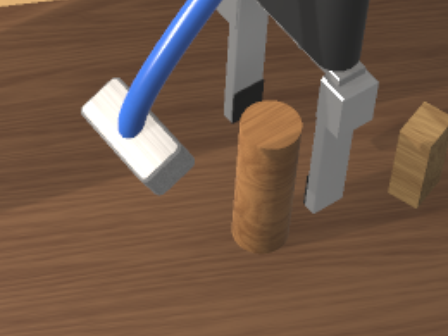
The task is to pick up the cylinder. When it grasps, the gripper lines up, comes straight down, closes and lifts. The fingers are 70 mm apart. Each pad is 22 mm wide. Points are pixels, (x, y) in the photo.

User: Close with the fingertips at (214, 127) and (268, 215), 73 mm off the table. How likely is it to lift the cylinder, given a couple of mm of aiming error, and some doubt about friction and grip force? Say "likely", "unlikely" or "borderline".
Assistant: borderline
